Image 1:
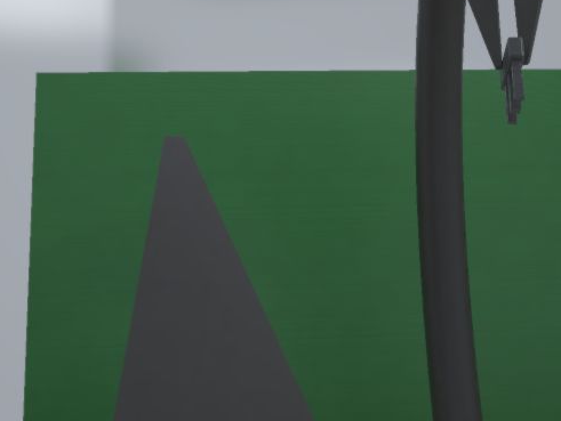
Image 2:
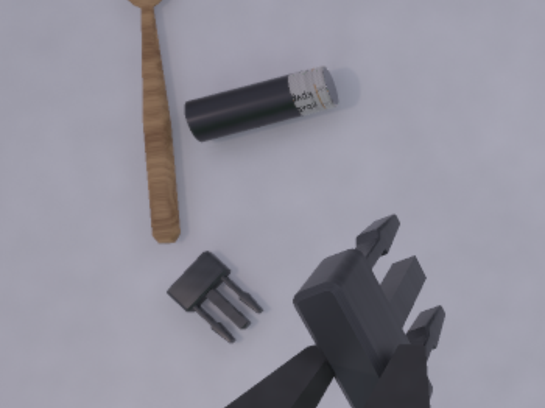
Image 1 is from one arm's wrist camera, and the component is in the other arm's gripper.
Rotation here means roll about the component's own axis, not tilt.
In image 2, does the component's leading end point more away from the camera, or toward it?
Away
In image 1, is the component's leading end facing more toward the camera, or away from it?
Toward
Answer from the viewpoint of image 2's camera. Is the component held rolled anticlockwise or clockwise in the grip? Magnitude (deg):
21 deg anticlockwise
